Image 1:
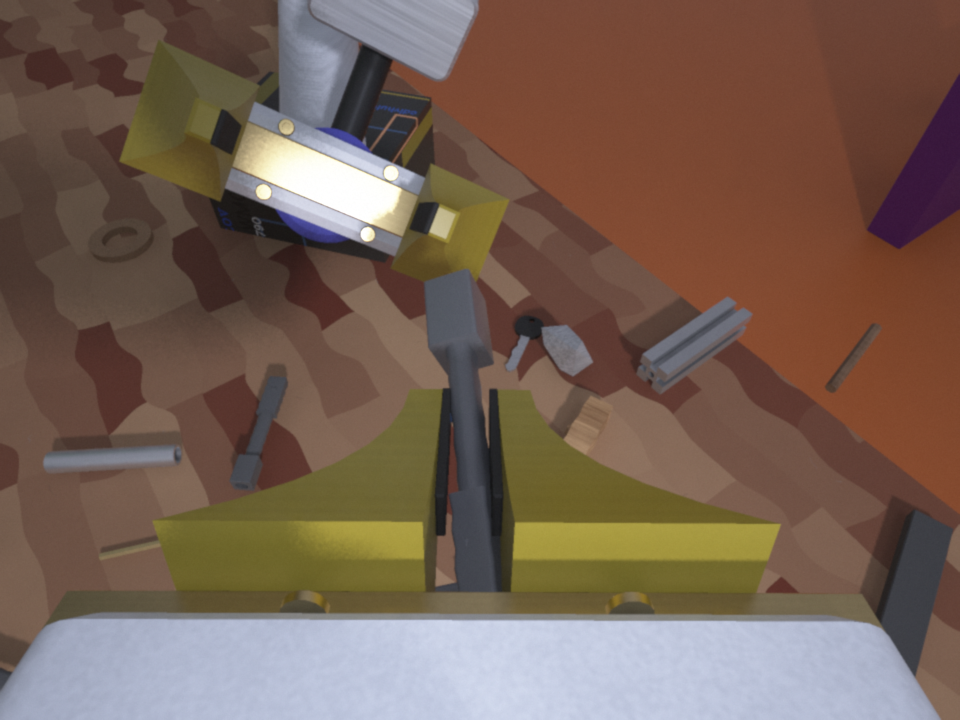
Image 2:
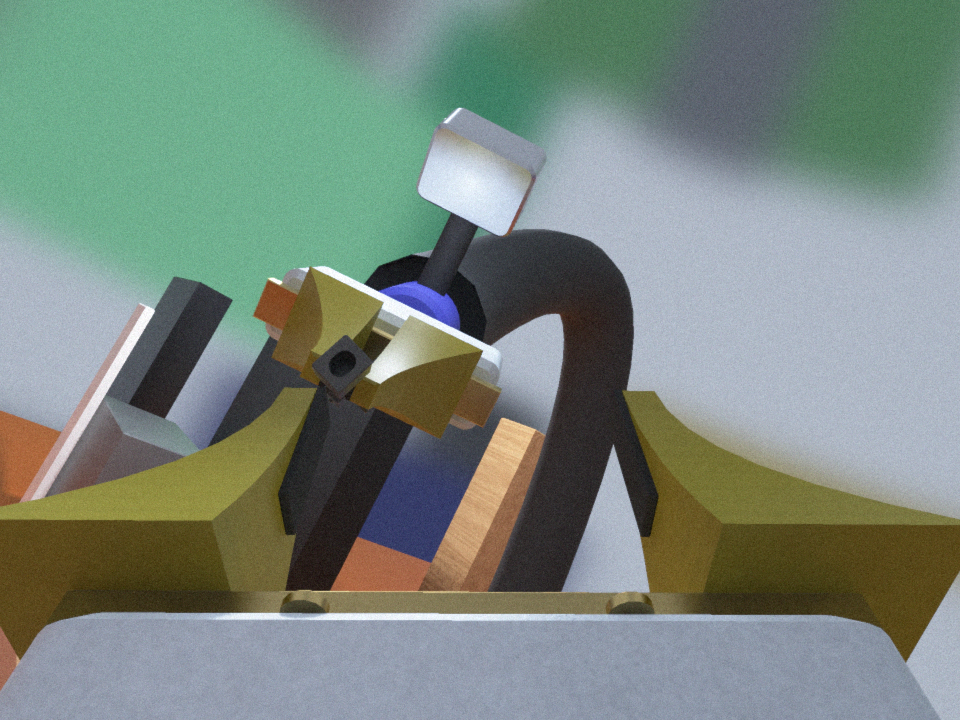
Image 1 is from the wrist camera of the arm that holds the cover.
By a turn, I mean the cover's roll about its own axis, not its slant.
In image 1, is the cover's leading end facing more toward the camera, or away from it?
away
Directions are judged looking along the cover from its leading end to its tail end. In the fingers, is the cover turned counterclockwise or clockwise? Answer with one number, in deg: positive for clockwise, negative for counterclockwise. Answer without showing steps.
20
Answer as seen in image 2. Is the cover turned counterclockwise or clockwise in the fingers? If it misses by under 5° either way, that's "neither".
clockwise
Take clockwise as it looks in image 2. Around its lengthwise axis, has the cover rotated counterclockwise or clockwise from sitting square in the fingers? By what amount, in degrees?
clockwise, 20°
